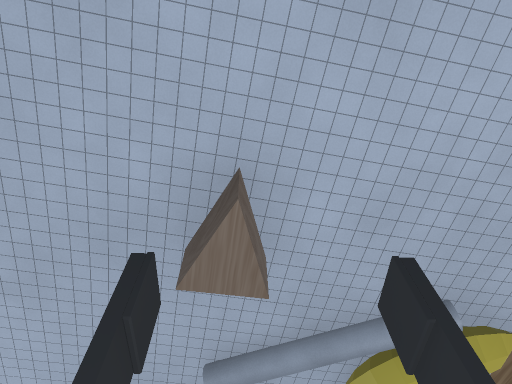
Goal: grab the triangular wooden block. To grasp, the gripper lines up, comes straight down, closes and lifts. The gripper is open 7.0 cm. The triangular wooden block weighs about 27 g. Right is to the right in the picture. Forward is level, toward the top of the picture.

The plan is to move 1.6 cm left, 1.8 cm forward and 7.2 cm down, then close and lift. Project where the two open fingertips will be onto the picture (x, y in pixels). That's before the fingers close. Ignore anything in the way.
[153, 139] and [303, 143]

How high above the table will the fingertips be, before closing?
1.0 cm

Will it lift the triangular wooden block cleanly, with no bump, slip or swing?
No

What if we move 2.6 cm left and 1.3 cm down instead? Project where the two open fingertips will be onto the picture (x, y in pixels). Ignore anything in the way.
[89, 251] and [296, 255]

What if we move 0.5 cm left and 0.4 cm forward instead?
[139, 268] and [369, 271]

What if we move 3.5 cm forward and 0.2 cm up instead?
[137, 178] and [410, 185]

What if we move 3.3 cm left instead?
[49, 280] and [279, 283]

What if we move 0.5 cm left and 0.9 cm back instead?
[147, 299] and [365, 301]

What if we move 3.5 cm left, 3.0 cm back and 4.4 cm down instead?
[111, 262] and [264, 264]
